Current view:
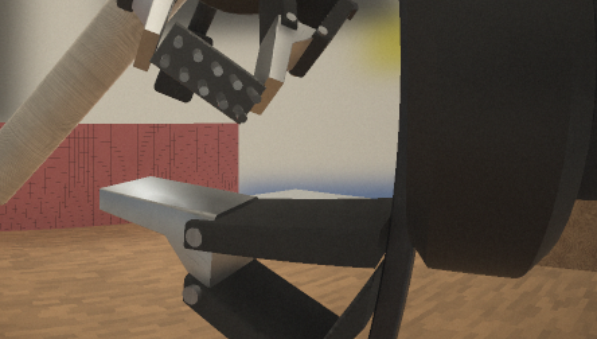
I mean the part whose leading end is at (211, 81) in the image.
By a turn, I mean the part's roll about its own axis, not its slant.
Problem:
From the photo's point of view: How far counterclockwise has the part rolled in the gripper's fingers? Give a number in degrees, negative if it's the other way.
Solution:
-14
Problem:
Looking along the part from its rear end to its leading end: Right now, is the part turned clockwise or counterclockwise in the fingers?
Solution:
Counterclockwise
